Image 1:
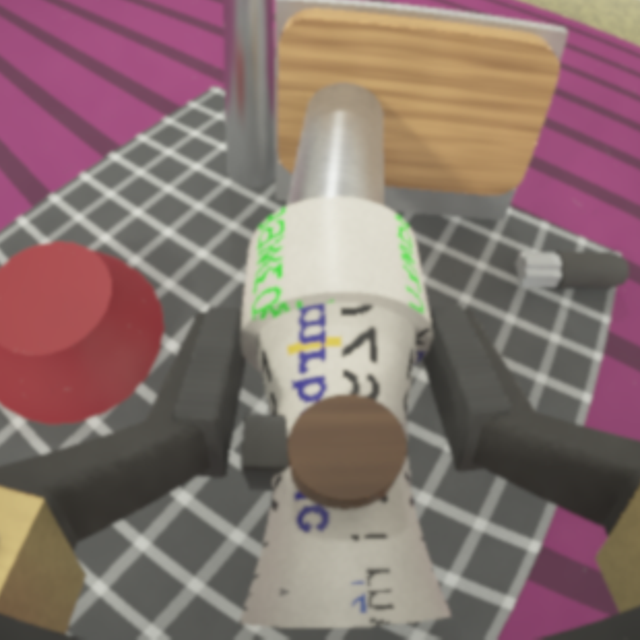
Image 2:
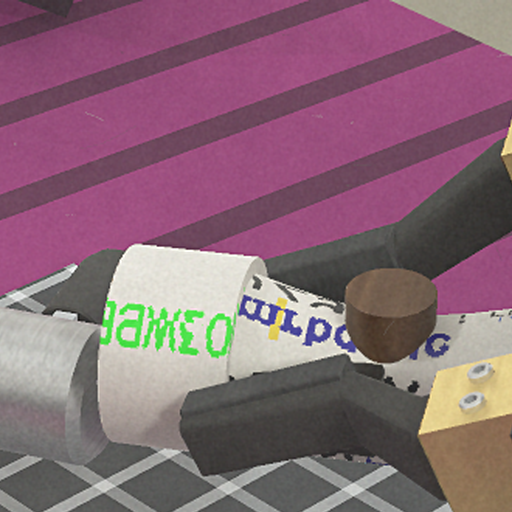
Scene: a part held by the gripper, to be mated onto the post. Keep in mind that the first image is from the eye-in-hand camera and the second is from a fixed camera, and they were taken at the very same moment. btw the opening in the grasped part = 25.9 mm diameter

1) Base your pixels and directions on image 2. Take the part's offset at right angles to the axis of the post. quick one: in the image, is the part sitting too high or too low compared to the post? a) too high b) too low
a
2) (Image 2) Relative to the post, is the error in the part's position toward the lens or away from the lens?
Toward the lens
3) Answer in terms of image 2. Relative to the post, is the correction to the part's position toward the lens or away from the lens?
Away from the lens
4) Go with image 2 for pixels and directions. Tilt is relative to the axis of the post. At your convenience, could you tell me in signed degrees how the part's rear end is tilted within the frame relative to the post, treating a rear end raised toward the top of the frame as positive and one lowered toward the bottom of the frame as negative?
+4°
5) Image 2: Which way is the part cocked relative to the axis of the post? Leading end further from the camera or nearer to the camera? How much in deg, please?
5° nearer
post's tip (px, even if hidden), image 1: (328, 275)
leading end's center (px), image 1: (332, 256)
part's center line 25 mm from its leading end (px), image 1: (337, 360)
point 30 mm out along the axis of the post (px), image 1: (315, 391)
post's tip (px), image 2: (103, 398)
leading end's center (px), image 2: (124, 343)
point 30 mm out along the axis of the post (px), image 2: (261, 428)
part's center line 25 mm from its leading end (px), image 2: (263, 359)
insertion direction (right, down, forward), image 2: [-0.93, -0.18, 0.31]
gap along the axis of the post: 4 mm
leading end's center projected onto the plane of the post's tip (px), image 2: (102, 339)
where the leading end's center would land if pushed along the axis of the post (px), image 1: (334, 241)
